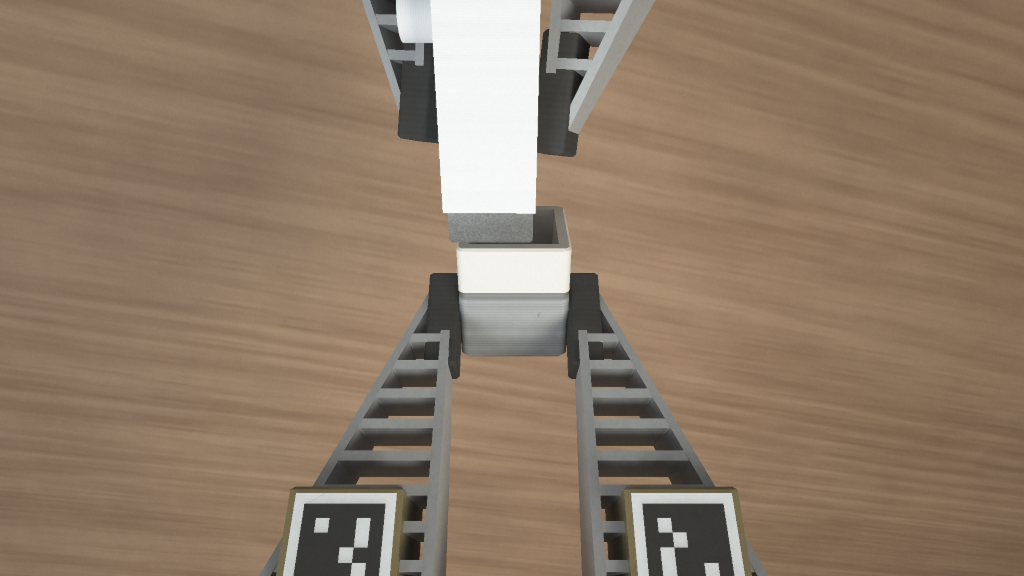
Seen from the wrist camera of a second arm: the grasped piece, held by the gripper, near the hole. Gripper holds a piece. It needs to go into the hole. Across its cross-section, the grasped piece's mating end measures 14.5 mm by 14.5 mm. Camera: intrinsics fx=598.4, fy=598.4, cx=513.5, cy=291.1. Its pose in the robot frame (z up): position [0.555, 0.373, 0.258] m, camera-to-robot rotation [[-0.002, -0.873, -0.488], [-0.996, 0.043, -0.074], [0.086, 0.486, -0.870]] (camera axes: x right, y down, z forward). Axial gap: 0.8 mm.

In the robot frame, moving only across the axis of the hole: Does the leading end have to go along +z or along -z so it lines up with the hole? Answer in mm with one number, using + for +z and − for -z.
-1.7

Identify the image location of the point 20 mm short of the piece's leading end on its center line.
(490, 116)

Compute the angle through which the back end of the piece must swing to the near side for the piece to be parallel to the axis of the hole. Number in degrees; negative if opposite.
0

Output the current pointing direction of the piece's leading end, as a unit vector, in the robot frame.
[-1.00, 0.00, -0.02]

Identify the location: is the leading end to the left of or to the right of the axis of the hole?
left

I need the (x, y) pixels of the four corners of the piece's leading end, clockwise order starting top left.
(458, 211), (528, 212), (530, 242), (451, 242)

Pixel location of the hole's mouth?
(513, 225)

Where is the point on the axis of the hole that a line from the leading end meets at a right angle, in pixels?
(513, 221)

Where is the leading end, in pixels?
(492, 226)

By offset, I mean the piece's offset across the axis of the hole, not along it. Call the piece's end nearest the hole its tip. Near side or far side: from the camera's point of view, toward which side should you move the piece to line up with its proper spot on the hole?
Far side

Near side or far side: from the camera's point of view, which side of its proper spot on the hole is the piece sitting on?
Near side

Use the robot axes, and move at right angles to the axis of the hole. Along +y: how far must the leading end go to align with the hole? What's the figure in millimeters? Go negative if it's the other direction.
-4.1

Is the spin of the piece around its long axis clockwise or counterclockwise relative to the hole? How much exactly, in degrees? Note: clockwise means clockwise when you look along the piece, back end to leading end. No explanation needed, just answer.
0°

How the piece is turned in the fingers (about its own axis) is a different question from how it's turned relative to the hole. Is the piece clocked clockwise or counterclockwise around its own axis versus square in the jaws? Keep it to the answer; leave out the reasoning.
counterclockwise

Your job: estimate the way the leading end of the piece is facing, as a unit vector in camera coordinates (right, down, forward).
[0.00, 0.86, 0.50]

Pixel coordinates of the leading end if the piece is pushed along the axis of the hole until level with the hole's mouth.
(492, 230)

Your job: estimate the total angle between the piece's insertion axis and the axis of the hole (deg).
0°
